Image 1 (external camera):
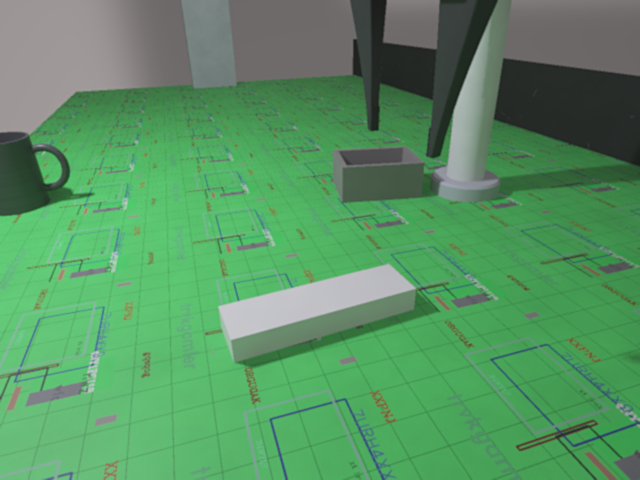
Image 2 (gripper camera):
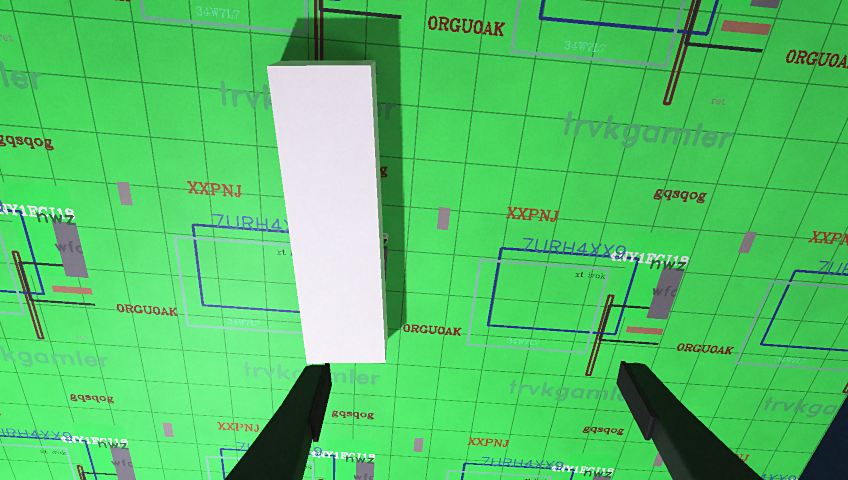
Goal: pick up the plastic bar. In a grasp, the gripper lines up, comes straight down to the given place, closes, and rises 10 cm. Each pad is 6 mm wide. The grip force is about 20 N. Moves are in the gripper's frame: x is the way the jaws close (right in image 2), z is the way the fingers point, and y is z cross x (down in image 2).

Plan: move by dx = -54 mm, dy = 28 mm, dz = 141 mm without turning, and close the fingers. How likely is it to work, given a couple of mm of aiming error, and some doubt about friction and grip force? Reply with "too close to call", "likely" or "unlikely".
likely

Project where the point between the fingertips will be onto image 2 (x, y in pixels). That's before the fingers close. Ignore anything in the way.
(333, 223)
